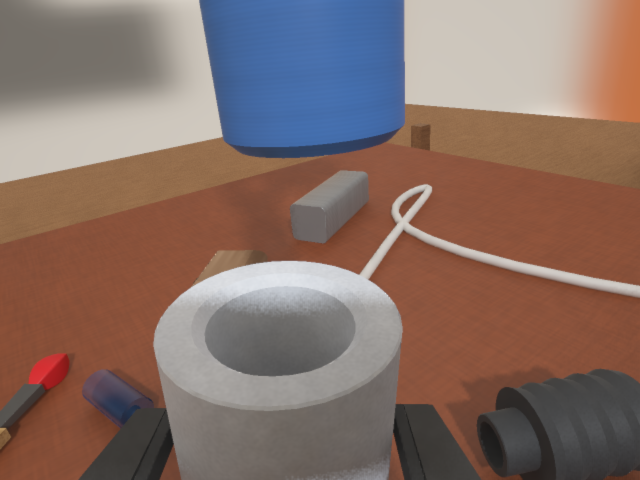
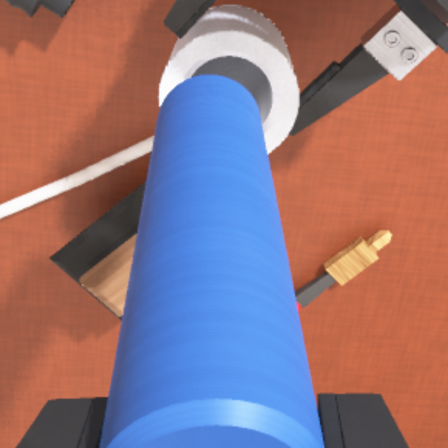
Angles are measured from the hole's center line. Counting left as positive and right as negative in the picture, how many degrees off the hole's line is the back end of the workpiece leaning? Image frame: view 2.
-3°

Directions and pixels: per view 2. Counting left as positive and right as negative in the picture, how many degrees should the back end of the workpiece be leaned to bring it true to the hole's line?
3°

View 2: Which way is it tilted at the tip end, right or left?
left

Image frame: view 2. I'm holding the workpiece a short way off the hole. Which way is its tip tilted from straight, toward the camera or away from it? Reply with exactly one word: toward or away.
toward

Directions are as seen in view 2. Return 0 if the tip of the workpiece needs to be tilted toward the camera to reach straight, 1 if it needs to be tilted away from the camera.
1

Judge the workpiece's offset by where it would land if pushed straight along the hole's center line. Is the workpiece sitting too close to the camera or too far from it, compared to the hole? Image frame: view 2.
Too close

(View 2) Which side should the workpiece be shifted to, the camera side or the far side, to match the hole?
The far side, 3.9 mm.

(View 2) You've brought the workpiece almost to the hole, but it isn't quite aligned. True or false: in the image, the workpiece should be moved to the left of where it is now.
False

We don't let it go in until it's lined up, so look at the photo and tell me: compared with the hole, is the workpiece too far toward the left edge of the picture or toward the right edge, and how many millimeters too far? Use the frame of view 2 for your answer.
Toward the left edge, 5.0 mm
